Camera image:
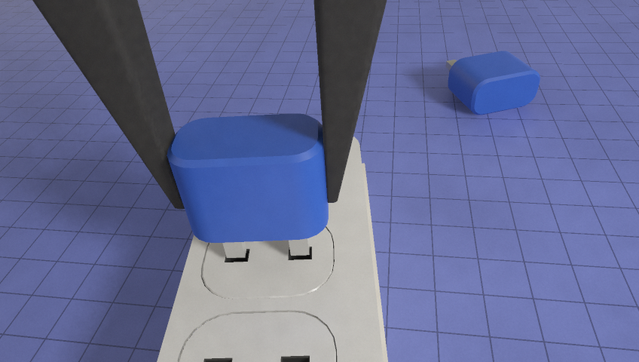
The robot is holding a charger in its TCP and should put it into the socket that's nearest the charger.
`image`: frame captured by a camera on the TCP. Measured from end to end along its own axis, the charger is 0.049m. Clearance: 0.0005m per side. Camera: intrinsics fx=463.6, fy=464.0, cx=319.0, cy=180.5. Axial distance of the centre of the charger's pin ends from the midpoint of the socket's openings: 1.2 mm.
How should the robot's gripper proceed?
It's lined up and straight, so slide it straight in.
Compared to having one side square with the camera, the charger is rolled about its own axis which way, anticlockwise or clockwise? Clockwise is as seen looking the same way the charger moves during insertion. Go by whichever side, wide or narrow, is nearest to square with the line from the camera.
Clockwise
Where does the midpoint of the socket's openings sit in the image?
(268, 254)
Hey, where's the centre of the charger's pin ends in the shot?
(268, 253)
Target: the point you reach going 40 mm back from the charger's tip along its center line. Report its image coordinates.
(250, 160)
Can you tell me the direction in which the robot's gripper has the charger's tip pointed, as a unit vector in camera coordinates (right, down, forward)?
[0.06, 0.77, 0.64]
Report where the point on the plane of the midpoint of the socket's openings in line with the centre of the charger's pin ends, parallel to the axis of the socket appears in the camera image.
(269, 255)
